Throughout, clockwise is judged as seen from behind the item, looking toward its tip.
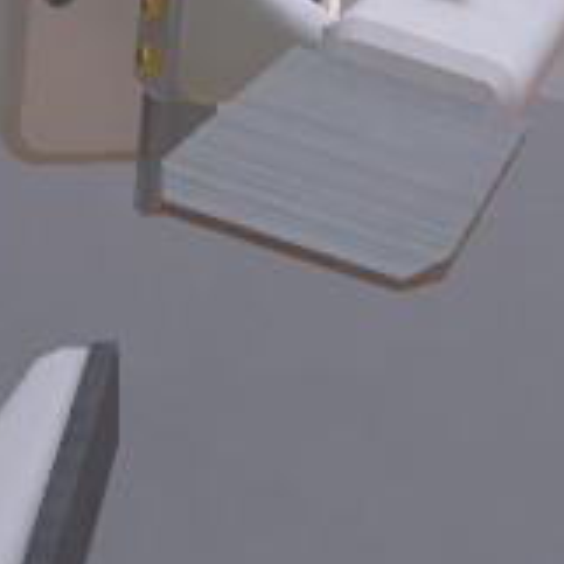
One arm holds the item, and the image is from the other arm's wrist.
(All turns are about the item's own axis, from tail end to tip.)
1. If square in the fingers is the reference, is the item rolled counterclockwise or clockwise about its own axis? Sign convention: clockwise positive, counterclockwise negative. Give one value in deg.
-12
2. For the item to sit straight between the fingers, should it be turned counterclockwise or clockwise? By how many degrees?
clockwise, 12°
